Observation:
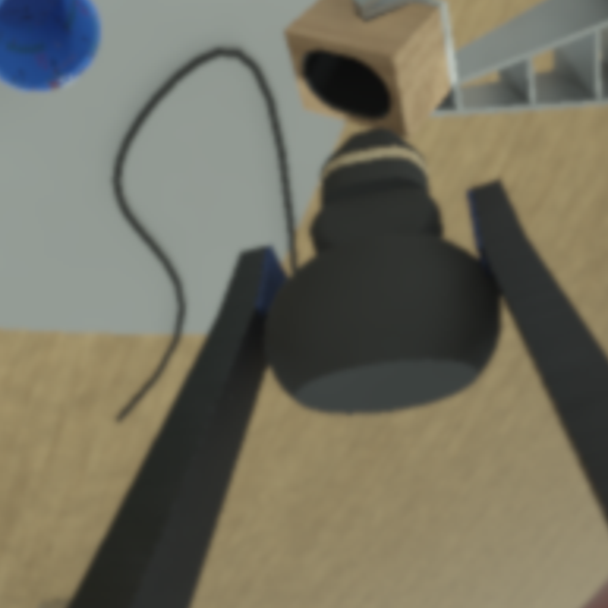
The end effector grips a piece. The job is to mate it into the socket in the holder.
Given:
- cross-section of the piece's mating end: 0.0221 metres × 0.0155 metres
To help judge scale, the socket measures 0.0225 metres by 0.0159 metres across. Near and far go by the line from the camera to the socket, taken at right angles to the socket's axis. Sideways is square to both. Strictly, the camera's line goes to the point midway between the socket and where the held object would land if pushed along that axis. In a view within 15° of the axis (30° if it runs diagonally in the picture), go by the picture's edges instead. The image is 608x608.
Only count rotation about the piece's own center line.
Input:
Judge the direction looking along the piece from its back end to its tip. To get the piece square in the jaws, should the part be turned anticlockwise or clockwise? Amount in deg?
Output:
anticlockwise, 8°
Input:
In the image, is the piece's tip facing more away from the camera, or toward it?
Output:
away
